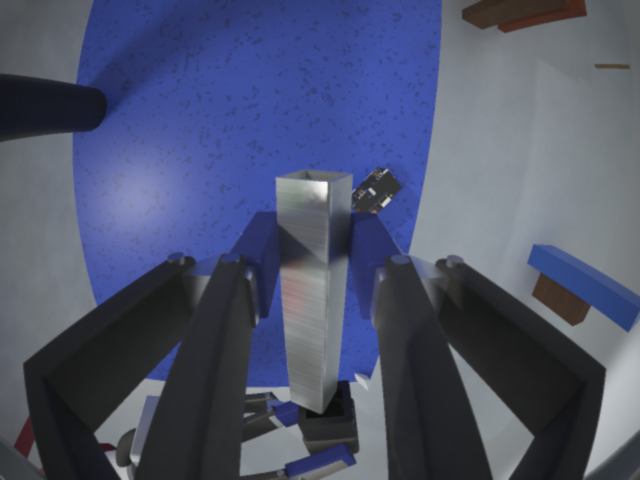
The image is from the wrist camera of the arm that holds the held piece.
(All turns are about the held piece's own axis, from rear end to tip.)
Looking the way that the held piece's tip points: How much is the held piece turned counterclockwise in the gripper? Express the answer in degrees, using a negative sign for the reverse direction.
-27
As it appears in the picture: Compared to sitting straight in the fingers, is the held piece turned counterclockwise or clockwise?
clockwise
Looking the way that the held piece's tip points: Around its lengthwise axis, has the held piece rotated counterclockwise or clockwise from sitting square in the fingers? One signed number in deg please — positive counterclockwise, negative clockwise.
-27
